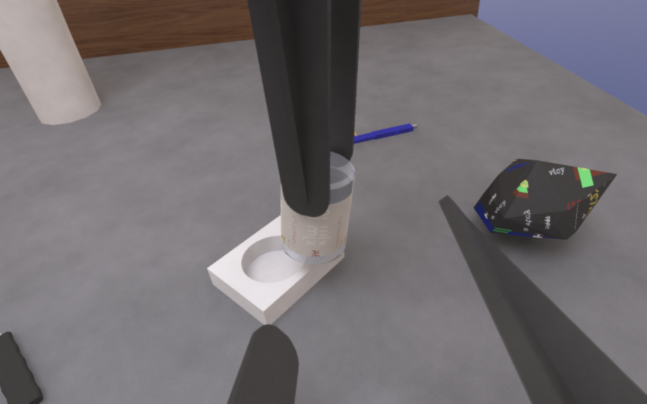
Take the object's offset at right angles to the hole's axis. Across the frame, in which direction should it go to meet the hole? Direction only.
left
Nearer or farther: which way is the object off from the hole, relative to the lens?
Nearer
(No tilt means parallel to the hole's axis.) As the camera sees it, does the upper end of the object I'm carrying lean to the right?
Yes
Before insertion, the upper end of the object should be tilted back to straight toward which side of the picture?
Left
